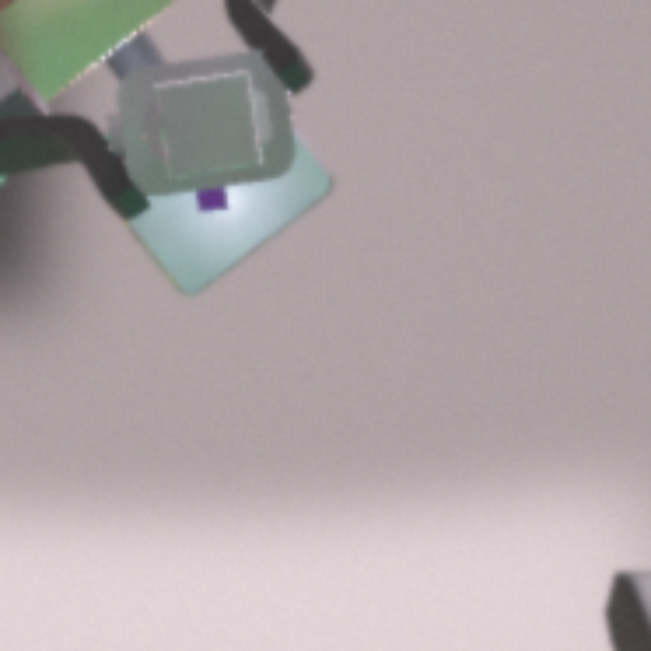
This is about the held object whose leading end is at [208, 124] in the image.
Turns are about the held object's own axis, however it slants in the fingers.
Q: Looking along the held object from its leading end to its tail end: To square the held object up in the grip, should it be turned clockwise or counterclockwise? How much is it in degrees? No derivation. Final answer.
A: counterclockwise, 29°

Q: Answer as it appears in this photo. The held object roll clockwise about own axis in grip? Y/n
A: yes

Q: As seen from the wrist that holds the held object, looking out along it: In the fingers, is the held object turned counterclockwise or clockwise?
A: counterclockwise
